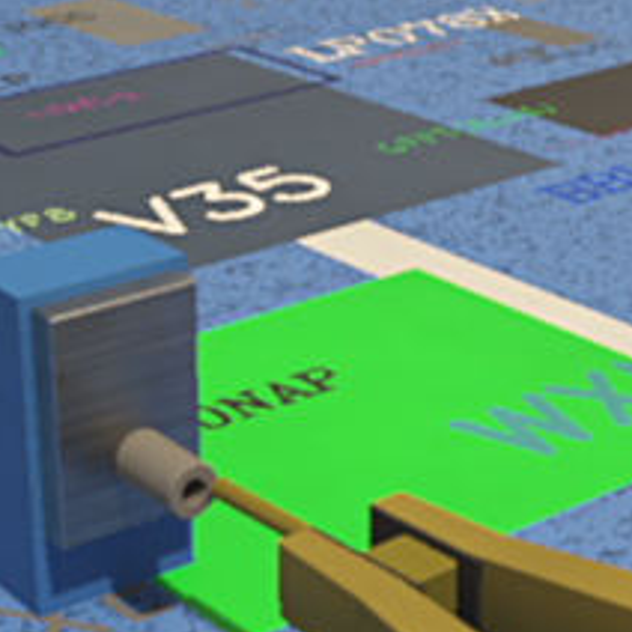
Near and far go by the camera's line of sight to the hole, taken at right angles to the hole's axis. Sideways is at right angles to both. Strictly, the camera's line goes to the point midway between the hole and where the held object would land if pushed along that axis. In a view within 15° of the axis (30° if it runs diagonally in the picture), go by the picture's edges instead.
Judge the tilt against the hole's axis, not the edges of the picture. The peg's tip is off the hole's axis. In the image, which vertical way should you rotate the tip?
Up

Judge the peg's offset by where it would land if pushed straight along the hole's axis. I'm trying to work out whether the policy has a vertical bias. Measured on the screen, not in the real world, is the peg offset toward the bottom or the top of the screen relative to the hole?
Top

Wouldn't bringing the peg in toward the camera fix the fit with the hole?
Yes
